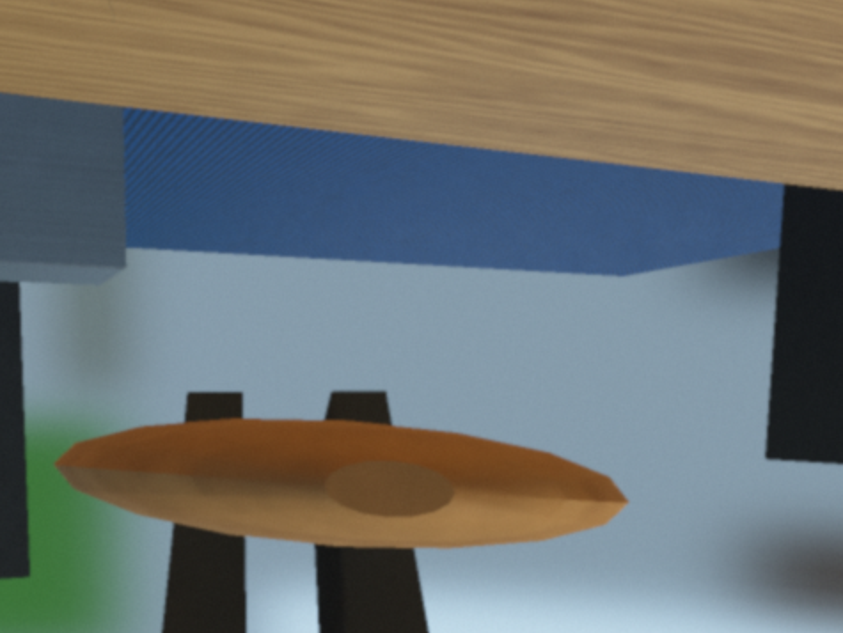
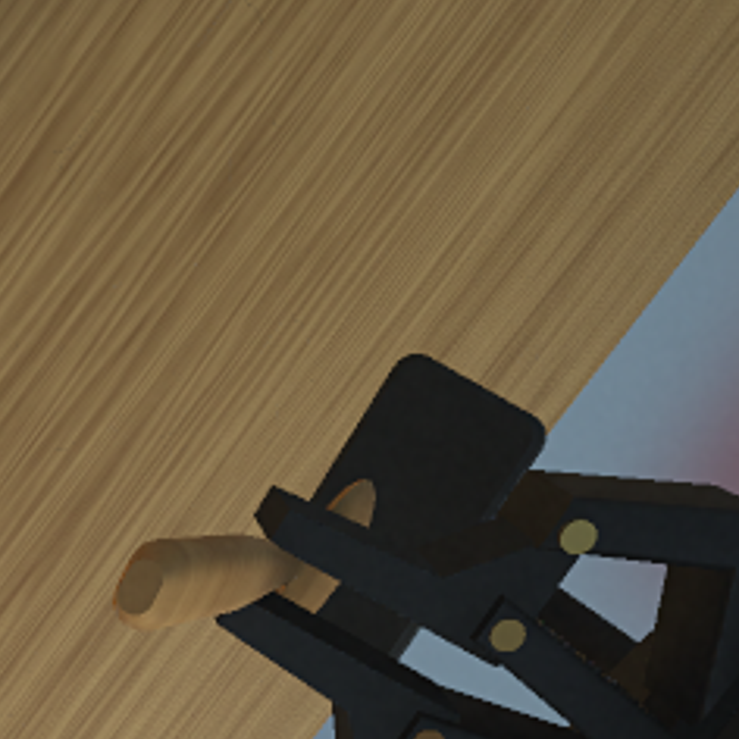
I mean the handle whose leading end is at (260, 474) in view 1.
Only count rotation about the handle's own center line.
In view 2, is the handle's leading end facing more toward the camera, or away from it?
toward

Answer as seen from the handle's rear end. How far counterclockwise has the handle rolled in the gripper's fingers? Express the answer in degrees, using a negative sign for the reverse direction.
-4

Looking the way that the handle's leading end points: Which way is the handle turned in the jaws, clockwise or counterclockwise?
clockwise

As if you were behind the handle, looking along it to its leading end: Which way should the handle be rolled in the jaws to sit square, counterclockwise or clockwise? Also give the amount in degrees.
4° counterclockwise
